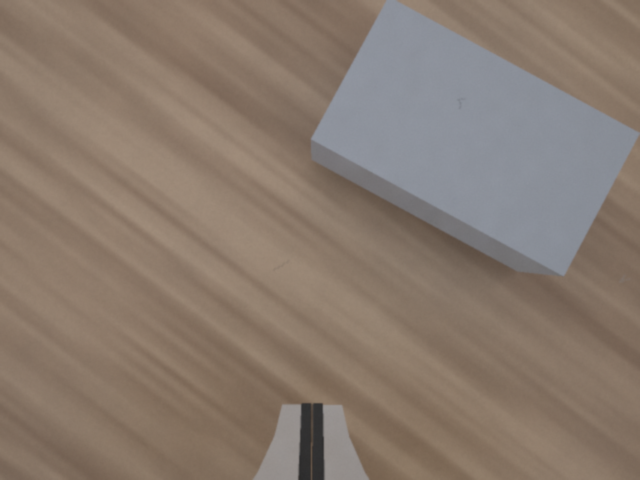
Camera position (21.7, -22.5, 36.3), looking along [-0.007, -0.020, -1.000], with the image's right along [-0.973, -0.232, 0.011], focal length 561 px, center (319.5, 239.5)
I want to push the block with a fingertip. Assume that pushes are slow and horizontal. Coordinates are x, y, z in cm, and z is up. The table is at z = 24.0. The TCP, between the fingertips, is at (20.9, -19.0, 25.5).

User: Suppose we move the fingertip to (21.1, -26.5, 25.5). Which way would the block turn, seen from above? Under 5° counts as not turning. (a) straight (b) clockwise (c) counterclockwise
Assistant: b
